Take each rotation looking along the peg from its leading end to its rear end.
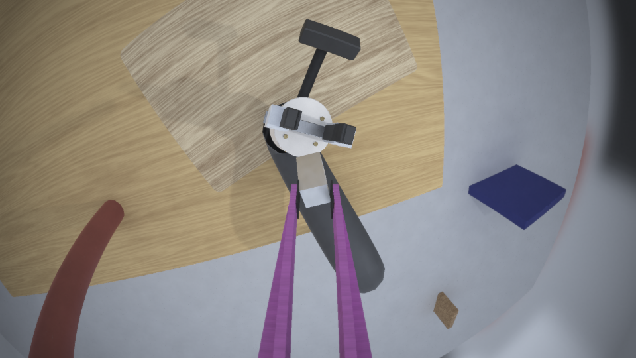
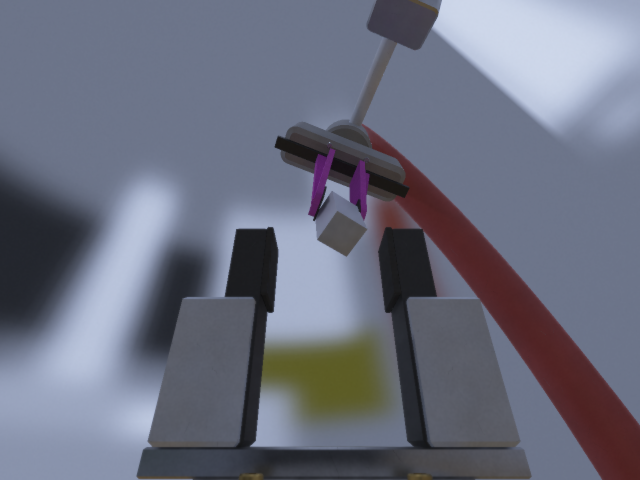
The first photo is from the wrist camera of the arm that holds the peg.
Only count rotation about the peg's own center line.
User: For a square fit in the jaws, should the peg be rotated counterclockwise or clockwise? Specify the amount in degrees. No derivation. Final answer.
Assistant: counterclockwise, 12°
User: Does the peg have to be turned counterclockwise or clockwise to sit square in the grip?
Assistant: counterclockwise
